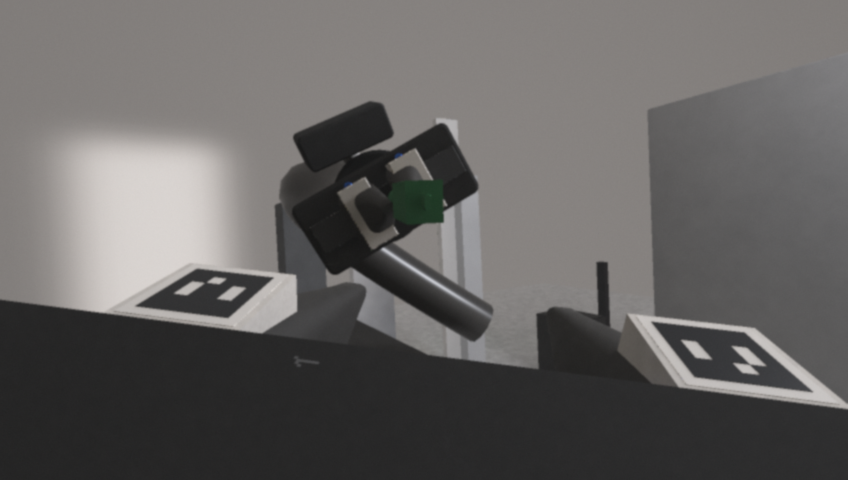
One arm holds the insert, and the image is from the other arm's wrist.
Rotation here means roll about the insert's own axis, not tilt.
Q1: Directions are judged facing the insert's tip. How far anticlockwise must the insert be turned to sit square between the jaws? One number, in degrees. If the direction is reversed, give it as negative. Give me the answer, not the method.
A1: 28.0
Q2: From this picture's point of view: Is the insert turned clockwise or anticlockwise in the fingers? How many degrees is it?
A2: 28.0° clockwise
